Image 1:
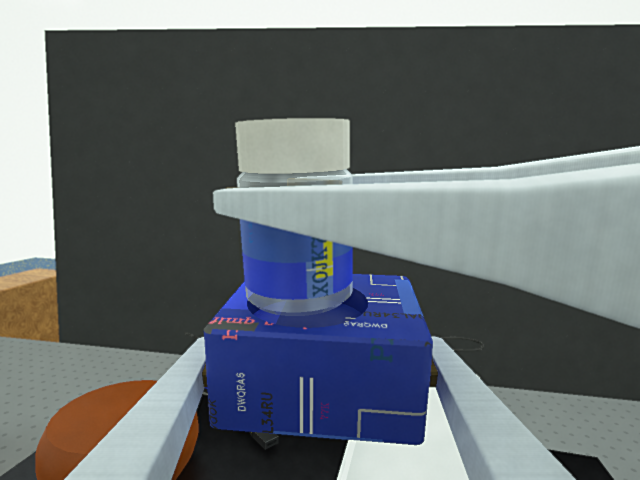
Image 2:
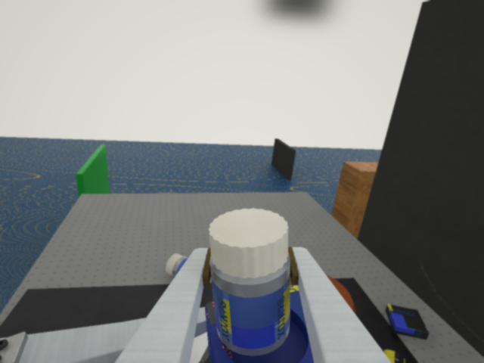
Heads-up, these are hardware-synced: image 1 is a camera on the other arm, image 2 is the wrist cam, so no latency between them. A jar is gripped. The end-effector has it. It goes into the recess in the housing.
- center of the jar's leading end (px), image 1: (299, 295)
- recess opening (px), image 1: (307, 300)
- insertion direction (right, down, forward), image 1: [-0.01, 0.97, 0.24]
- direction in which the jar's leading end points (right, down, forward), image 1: [0.02, 0.97, 0.25]
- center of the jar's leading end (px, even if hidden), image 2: (253, 326)
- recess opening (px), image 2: (264, 332)
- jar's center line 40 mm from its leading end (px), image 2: (249, 245)
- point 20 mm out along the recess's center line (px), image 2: (265, 296)
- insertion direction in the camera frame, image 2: [0.02, 0.93, 0.37]
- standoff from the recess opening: 3 mm
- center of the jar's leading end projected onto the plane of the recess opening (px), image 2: (253, 331)
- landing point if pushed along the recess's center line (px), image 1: (299, 305)
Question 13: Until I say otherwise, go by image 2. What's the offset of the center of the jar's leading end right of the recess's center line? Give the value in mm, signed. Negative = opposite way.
-5
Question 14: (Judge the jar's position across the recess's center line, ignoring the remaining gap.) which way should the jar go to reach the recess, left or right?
right
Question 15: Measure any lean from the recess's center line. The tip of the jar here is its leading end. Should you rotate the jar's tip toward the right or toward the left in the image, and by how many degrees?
Toward the left, 2°
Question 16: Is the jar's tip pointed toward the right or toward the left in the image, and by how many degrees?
Toward the right, 2°
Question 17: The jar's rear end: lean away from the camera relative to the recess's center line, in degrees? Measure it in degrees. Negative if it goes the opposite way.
1
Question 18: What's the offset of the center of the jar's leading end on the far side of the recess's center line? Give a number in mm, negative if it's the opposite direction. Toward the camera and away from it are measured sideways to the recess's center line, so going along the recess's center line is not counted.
0
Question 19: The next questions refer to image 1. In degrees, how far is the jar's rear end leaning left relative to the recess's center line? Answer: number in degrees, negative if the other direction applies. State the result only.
2
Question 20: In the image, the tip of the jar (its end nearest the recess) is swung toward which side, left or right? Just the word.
right
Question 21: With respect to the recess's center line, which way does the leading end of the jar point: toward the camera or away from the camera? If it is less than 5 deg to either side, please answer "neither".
neither
